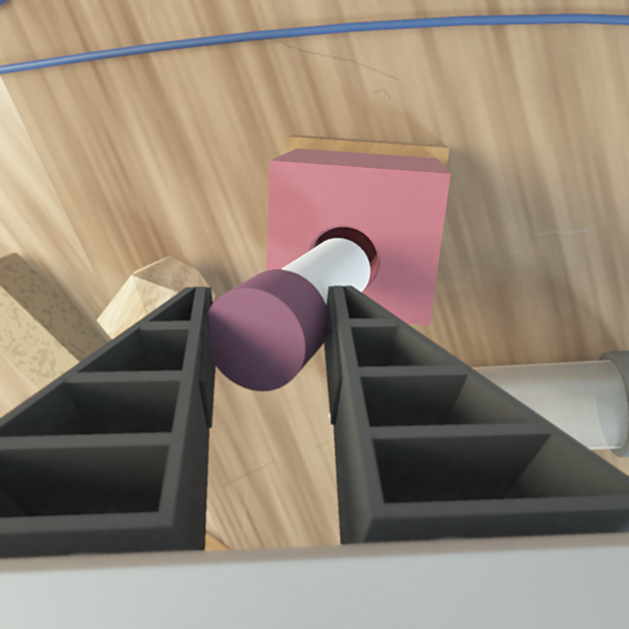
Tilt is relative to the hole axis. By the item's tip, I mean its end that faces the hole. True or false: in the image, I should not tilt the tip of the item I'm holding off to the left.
False

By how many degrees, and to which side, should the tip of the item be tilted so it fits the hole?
11° to the left

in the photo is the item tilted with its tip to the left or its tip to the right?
right
